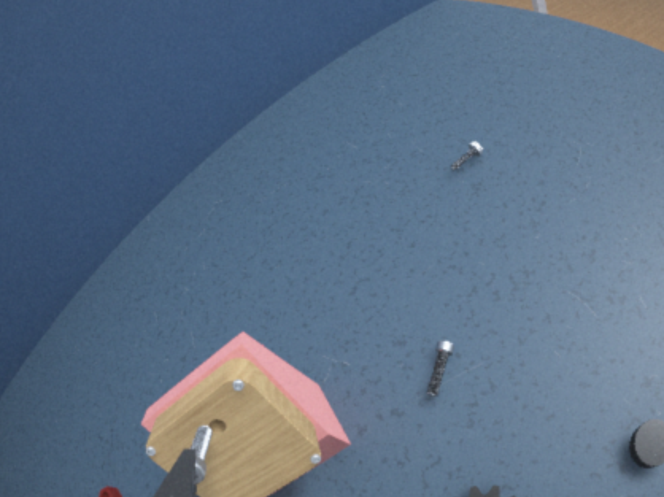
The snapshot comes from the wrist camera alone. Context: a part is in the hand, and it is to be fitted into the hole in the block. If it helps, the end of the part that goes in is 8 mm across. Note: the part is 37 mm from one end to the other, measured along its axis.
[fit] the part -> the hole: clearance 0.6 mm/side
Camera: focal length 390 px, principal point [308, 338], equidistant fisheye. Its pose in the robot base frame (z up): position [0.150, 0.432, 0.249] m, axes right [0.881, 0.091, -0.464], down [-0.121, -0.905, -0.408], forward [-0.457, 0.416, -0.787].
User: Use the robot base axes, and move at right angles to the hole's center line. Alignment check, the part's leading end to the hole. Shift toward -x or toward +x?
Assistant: +x
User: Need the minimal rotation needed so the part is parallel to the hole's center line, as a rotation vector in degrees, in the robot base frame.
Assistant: [7, 3, -2]
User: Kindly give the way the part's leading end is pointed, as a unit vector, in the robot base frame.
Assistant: [-0.46, 0.65, -0.61]
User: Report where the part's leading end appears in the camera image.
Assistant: [204, 431]
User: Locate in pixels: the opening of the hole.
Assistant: [217, 426]
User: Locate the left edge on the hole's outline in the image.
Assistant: [209, 424]
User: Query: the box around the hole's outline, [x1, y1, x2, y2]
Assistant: [209, 419, 226, 433]
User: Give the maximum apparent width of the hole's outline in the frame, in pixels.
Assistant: 17 px
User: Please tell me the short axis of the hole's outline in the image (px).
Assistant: 14 px
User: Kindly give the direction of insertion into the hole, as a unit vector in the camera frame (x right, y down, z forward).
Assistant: [-0.11, -0.40, 0.91]
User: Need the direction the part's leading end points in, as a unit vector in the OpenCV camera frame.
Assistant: [-0.06, -0.28, 0.96]
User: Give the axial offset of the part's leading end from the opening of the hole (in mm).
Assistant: 6 mm
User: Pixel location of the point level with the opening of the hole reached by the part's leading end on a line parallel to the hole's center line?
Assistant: [205, 425]
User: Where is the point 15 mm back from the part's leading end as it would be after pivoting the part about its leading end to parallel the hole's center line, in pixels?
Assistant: [201, 450]
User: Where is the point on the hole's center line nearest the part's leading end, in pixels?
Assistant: [216, 432]
